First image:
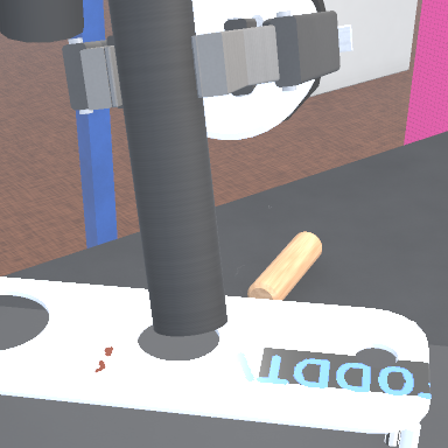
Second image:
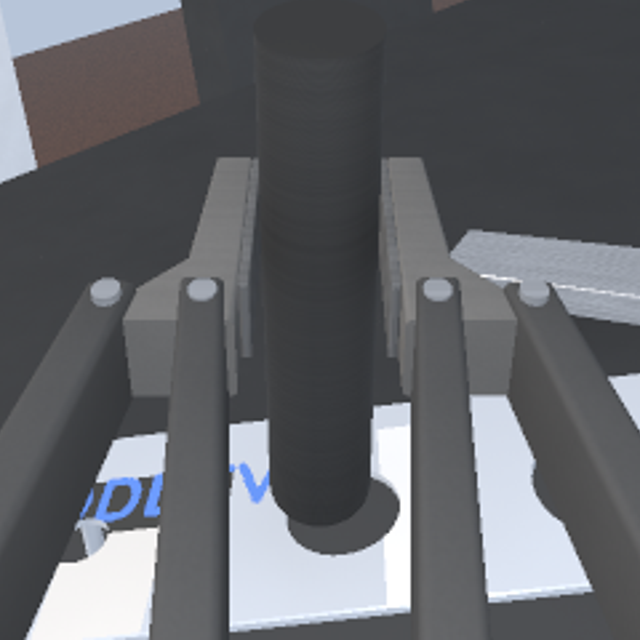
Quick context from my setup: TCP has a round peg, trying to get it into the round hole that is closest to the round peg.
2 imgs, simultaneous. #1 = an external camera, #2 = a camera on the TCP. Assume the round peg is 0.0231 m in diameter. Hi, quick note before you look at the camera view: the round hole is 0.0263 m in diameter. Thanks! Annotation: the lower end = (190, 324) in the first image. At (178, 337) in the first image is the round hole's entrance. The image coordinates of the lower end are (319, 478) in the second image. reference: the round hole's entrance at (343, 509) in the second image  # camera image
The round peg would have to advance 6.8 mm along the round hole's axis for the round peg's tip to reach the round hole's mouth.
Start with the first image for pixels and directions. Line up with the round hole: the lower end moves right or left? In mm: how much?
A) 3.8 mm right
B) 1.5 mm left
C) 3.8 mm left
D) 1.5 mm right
C
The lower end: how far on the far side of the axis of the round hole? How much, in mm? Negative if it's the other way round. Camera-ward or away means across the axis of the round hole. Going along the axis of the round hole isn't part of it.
-3.0
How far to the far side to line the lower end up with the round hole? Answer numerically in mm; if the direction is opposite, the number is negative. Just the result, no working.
3.0
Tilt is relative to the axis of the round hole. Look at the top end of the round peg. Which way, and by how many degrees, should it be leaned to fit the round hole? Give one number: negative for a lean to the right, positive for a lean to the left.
-6°
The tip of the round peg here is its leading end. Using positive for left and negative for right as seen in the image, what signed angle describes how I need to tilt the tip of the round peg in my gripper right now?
6°
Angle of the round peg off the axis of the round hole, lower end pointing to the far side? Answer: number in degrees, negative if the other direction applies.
-16
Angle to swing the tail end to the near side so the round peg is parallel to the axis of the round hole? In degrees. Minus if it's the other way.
16
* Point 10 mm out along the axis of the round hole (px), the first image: (178, 310)
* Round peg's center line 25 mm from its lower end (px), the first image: (180, 245)
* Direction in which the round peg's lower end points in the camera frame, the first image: [0.12, 0.94, 0.32]
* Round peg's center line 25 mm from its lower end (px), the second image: (319, 400)
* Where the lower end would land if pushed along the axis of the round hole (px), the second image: (324, 504)
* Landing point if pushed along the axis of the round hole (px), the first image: (190, 342)
